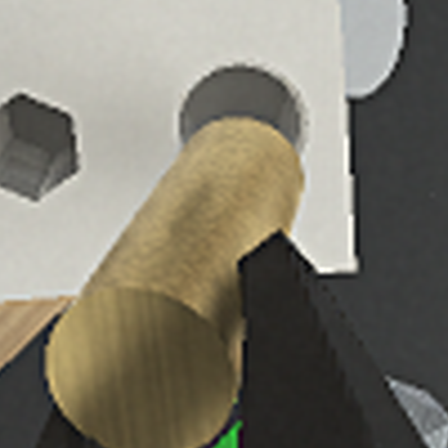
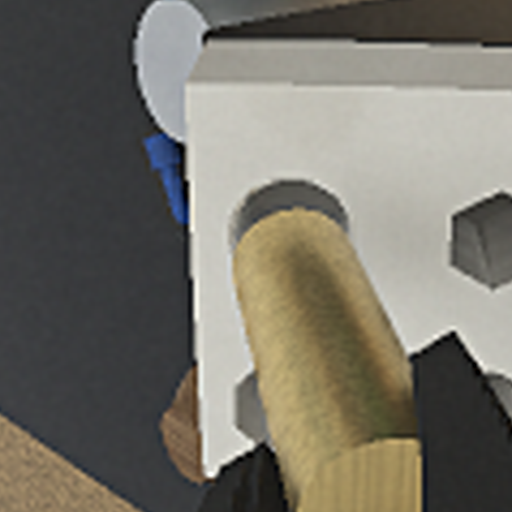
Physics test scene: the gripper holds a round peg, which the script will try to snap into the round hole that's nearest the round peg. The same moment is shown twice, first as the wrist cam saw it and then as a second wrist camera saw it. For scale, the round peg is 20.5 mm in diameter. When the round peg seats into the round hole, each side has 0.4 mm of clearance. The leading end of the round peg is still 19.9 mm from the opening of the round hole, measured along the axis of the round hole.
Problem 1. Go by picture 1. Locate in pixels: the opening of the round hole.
(240, 127)

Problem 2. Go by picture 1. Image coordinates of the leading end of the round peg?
(240, 180)

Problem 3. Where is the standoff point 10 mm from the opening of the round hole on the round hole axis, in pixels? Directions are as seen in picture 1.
(242, 141)

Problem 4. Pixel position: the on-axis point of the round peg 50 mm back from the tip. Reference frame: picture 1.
(170, 315)

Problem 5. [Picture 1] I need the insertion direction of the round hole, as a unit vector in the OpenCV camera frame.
[0.01, -0.34, 0.94]

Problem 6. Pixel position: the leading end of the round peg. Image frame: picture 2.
(293, 267)

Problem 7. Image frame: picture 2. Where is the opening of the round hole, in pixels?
(292, 236)

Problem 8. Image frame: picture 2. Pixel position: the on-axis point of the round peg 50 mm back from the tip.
(357, 439)

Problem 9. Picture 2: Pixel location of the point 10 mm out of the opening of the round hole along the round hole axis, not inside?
(290, 260)

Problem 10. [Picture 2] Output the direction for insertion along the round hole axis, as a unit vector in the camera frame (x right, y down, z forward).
[0.00, -0.48, 0.87]

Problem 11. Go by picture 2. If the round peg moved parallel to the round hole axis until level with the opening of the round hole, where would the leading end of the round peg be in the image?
(298, 219)

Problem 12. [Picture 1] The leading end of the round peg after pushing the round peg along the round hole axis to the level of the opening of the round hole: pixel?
(236, 147)

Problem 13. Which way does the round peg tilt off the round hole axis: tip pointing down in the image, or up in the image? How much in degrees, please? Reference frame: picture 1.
up, 2°

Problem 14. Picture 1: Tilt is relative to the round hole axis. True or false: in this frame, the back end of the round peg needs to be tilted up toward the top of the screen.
True

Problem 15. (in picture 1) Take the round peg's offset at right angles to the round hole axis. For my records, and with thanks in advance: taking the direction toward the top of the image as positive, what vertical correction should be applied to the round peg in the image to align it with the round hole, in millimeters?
+3.7 mm

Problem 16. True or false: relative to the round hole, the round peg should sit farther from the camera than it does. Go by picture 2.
True

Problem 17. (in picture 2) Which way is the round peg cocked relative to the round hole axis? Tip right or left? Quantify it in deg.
left, 11°

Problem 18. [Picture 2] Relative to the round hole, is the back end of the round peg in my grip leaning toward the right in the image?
Yes
